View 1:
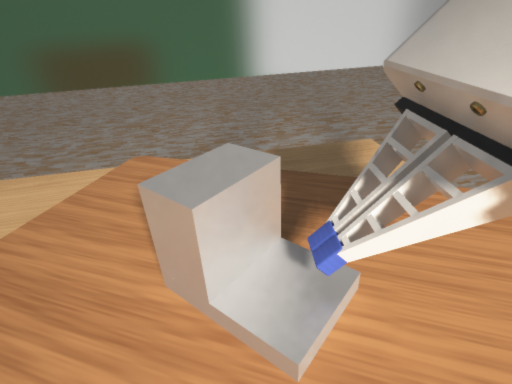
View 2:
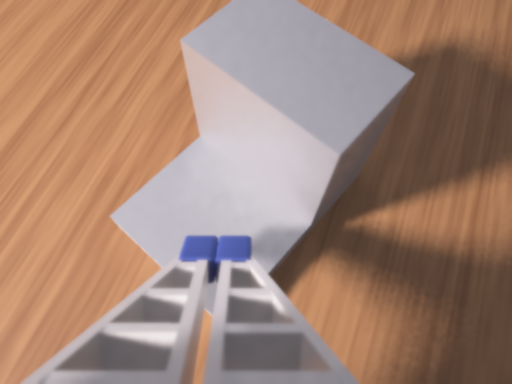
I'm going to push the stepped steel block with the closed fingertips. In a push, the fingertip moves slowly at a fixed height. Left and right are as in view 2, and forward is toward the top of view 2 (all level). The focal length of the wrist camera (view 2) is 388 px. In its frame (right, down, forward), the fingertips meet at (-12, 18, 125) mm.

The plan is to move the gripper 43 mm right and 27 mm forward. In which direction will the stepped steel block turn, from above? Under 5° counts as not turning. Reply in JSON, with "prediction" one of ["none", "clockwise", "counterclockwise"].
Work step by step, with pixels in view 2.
The push goes from (218, 246) to (345, 174).
In view 2, it goes mostly right.
The center of mass is at (270, 142).
The push's line passes below the center of mass.
Pushing right, below the center of mass, turns it counterclockwise.
Answer: {"prediction": "counterclockwise"}

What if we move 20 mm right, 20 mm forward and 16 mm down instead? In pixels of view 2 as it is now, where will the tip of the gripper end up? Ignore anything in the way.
(277, 207)

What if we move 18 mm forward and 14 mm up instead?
(217, 176)

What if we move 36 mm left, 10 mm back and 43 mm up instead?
(30, 230)

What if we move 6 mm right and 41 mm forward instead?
(240, 137)

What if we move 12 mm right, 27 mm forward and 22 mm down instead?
(254, 197)

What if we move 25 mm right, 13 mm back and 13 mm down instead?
(293, 296)
